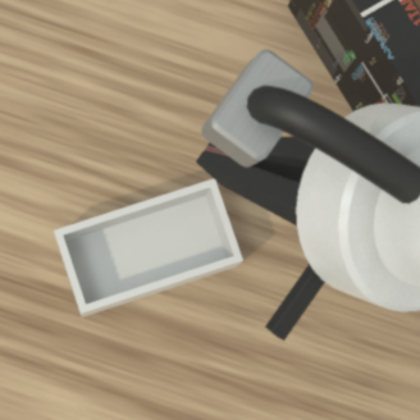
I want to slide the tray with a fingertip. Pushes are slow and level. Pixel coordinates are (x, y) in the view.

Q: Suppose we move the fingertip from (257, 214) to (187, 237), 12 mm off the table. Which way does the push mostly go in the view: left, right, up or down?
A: left

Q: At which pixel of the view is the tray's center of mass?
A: (146, 249)

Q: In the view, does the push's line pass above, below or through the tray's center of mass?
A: Through it

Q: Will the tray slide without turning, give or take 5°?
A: Yes
